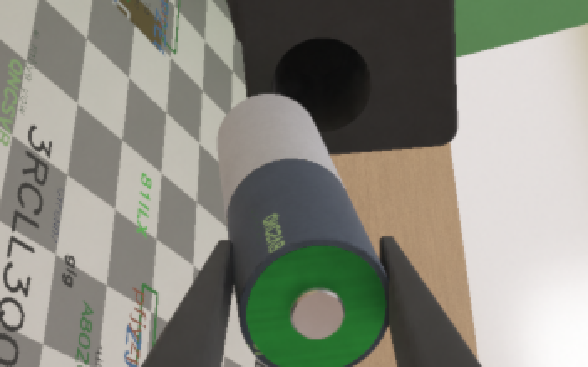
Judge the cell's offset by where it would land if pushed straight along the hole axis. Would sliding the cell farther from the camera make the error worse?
Yes
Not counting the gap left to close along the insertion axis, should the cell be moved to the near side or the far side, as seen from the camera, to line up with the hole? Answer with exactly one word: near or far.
near
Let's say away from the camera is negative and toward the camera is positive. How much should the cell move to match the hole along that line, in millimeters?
+7.9 mm
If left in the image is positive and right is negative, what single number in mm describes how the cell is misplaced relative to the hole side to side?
+12.4 mm
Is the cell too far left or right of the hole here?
left
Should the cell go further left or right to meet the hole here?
right
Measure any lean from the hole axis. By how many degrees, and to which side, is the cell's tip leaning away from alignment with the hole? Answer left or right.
6.1 degrees, left
